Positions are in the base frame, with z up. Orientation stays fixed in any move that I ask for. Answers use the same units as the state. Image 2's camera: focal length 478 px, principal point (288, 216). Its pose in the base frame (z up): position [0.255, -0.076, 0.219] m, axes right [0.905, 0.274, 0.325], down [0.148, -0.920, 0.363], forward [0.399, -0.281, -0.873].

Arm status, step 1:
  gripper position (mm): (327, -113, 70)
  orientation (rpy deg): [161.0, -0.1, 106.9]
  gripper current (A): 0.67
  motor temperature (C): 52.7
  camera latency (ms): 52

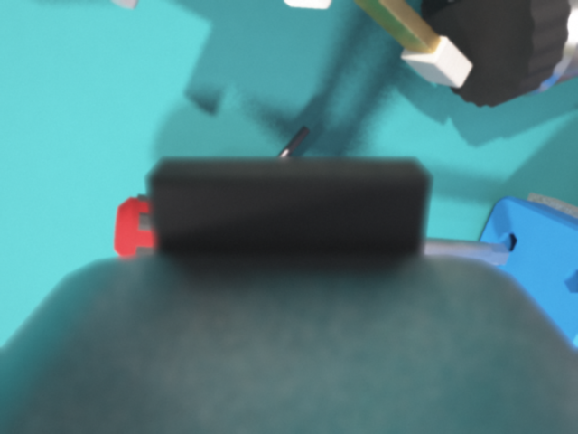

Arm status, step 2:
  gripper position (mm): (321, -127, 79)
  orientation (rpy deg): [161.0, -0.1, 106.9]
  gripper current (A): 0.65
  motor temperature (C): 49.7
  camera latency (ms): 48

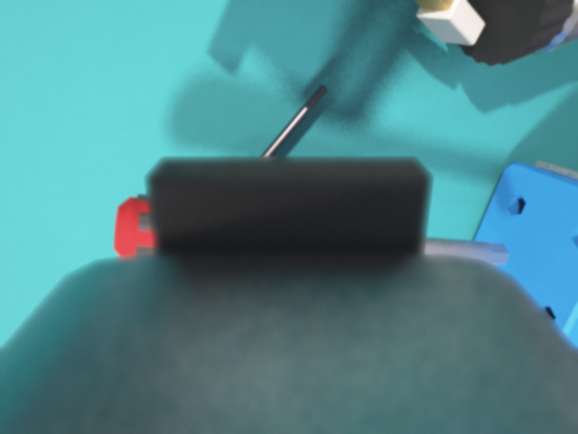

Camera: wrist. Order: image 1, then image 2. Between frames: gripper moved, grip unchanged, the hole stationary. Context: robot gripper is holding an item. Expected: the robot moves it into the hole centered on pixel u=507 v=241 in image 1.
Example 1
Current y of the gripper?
-127
